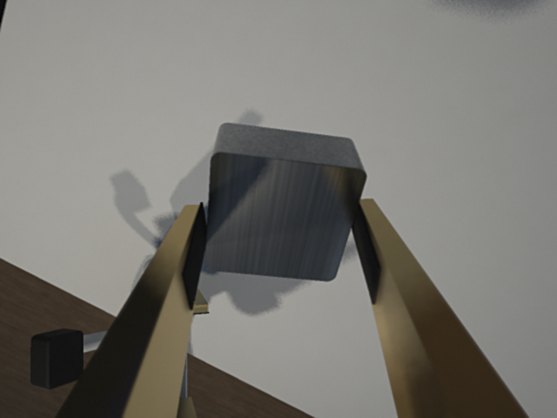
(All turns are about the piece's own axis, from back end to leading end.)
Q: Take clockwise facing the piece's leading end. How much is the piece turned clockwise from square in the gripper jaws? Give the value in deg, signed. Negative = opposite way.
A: -10
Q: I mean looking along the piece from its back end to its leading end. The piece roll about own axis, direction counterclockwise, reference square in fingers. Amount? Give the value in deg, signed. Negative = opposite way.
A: -10
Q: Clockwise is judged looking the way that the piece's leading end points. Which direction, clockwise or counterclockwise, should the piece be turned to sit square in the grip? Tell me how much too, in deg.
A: 10° counterclockwise
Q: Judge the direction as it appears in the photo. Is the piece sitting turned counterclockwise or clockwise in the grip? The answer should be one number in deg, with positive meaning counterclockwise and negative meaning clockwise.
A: -10
